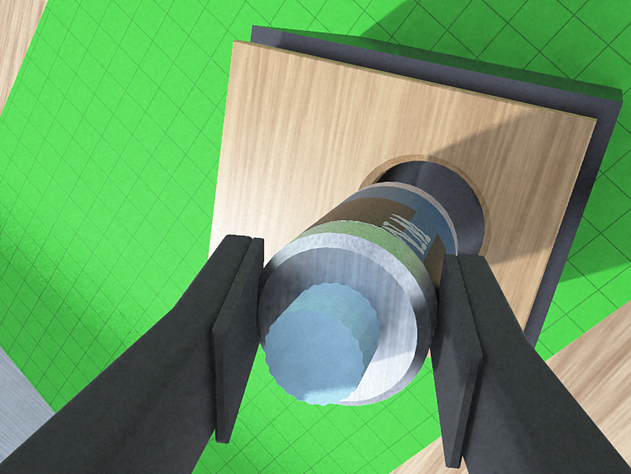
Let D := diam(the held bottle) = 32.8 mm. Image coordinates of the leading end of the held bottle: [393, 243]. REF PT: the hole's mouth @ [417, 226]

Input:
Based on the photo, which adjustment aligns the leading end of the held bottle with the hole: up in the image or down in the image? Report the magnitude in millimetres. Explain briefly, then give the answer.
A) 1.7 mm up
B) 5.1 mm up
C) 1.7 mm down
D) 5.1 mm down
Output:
Leading end at [393, 243], hole at [417, 226]
Gap along the axis ≈ 13.0 mm
Pushed straight in, it lands at [408, 231]
Its miss has a component of 6.0 px down in the image
Scale that way ≈ 3.53 px/mm
Offset = 6.0 / 3.53 = 1.7 mm
So: A
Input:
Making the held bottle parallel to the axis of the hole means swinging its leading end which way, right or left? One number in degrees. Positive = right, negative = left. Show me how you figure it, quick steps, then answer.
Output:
Leading end at [393, 243]
50 mm back along its center line: [339, 319]
If it were straight, that would be at [302, 315]
The difference has a component of 36.3 px right
At about 5.08 px/mm, that's 36.3 / 5.08 = 7.1 mm
Its tail end leans asin(7.1 / 50) = 8° that way, so its leading end points left
So: 8
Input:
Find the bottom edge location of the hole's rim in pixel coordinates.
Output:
[414, 286]
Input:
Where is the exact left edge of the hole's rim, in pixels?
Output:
[357, 218]
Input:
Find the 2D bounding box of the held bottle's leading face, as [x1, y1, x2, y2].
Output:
[339, 188, 450, 296]
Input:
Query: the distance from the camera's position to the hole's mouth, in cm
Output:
16.3 cm
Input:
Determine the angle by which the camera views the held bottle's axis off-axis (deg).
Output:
19°
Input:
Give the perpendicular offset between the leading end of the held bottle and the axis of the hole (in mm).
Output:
2.9 mm
